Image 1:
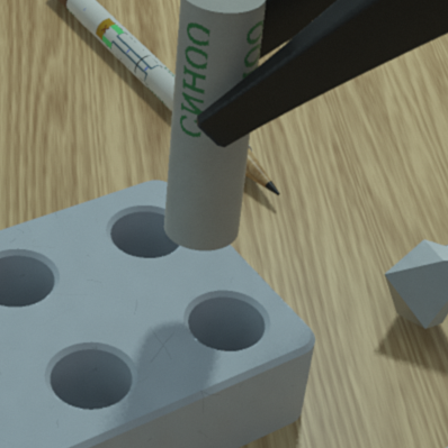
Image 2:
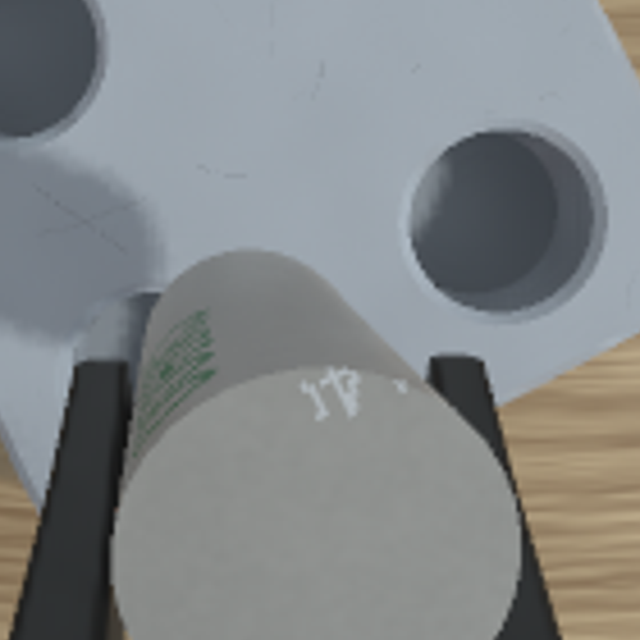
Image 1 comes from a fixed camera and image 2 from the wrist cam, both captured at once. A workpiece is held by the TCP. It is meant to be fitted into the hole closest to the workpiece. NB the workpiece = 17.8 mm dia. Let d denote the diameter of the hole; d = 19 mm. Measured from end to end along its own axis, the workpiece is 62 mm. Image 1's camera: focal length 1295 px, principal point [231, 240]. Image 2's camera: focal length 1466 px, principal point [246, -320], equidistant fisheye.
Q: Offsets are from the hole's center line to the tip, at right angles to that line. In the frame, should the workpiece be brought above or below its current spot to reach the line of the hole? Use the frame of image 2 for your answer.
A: Below

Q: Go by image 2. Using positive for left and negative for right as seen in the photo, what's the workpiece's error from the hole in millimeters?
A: -9 mm

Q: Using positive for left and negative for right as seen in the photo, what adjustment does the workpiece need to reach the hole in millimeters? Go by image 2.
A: +9 mm

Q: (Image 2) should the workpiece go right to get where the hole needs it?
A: no

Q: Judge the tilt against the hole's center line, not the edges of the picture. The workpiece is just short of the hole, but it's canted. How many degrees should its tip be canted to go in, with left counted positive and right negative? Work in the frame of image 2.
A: -3°

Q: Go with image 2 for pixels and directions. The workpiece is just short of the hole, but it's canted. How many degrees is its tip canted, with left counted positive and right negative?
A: +3°

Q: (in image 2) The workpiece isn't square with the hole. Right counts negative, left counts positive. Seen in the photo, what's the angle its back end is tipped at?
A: -3°
